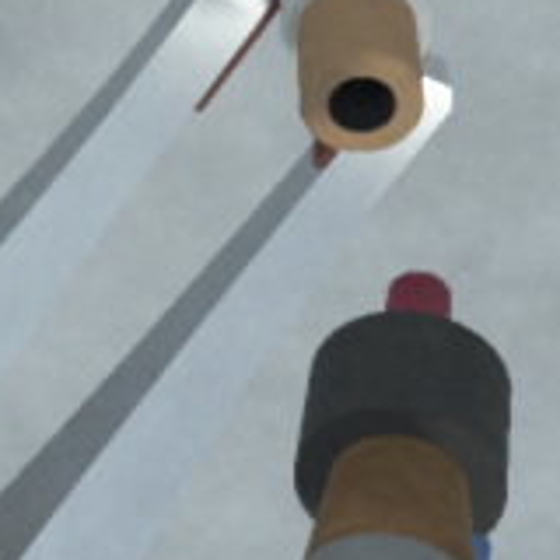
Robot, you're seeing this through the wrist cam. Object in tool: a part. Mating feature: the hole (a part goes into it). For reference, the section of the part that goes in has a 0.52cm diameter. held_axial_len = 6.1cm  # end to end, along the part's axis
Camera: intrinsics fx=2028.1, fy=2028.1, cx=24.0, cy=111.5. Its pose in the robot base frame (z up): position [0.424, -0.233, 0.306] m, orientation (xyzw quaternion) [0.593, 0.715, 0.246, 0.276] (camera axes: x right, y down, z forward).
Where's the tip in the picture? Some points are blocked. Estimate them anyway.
(419, 294)
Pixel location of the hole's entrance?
(362, 105)
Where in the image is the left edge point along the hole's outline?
(328, 108)
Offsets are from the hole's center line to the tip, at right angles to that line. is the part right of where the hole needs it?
yes
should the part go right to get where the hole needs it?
no
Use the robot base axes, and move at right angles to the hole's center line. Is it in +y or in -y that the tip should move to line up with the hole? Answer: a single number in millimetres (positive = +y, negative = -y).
-4.6
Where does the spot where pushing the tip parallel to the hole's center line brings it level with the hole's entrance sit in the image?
(404, 142)
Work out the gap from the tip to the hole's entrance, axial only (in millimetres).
20.9 mm
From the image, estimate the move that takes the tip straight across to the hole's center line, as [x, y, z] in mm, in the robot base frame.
[-3.1, -4.6, -0.5]
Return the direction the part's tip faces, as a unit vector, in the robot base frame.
[0.11, 0.14, -0.98]
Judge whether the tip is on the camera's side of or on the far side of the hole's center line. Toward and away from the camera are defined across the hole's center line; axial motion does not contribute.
Far side
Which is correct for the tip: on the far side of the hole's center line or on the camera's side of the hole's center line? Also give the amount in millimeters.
Far side, 4.4 mm
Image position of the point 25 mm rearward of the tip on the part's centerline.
(395, 518)
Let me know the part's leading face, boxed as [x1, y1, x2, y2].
[387, 269, 452, 319]
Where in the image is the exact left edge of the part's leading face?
(387, 294)
